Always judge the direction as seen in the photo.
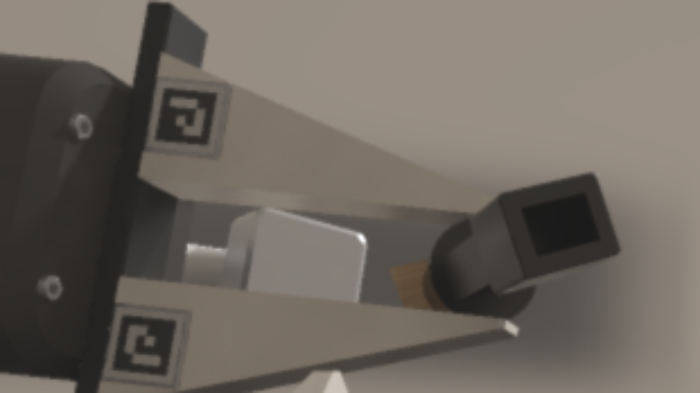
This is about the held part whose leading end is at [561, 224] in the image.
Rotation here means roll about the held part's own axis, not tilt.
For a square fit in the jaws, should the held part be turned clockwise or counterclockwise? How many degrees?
27° clockwise
